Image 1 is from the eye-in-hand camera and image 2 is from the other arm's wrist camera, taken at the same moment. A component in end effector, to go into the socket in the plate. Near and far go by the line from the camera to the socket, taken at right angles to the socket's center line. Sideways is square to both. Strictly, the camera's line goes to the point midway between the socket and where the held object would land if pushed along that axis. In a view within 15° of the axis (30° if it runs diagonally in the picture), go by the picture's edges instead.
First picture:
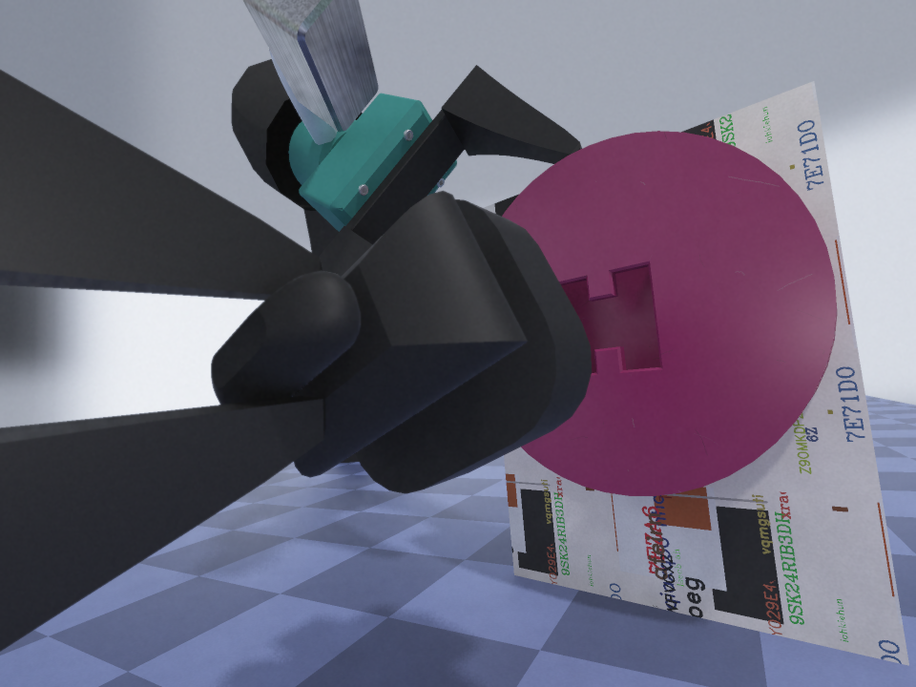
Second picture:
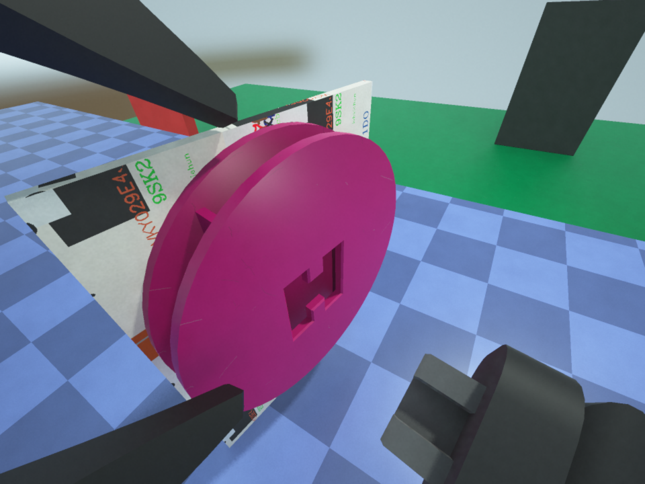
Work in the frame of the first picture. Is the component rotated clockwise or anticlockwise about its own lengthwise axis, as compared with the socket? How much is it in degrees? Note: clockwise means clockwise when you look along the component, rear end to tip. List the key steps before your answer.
Across its tip, its midline runs from (479, 307) to (522, 396)
Matched to the socket, that would run from (495, 300) to (505, 401)
So it's rolled about 23° anticlockwise
=> anticlockwise, 23 degrees

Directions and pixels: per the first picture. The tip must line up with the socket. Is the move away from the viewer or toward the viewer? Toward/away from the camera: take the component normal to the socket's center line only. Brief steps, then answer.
The first picture: tip at (500, 350), socket at (603, 322)
The second picture: tip at (404, 396), socket at (318, 291)
Let g be the gap along the axis, d the offset away from the first picture's camera, and s the offset downward in the first picture
s ≈ 10.8 mm
In the first picture it looks 25.2 mm out along the axis: 0.38 g + 0.92 d - 0.08 s = 25.2
In the second picture it looks 43.6 mm out along the axis: 0.89 g - 0.31 d + 0.33 s = 43.6
Solving: g = 48.0 mm, d = 8.5 mm
=> toward

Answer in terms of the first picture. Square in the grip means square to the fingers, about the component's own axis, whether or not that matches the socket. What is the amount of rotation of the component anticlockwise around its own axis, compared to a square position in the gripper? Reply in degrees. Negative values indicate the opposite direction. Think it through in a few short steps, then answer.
Across its tip, its midline runs from (479, 307) to (522, 396)
Square in the fingers, that would run from (499, 300) to (500, 401)
So it's rolled about 29° anticlockwise
=> 29

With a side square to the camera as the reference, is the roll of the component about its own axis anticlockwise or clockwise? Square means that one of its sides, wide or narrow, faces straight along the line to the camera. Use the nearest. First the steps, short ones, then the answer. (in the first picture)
Across its tip, its midline runs from (479, 307) to (522, 396)
Square to the camera, that would run from (500, 299) to (500, 401)
So it's rolled about 29° anticlockwise
=> anticlockwise

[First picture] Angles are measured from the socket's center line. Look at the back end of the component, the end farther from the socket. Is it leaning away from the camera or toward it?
Toward it

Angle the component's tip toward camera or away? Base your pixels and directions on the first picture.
toward
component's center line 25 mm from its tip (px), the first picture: (443, 350)
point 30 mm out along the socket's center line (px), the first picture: (562, 316)
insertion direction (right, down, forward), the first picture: [0.64, 0.02, 0.77]
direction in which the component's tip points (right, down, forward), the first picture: [0.60, 0.01, 0.80]
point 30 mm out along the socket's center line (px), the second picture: (378, 331)
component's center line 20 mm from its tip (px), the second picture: (464, 438)
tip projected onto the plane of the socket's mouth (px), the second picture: (302, 319)
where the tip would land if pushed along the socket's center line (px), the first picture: (577, 352)
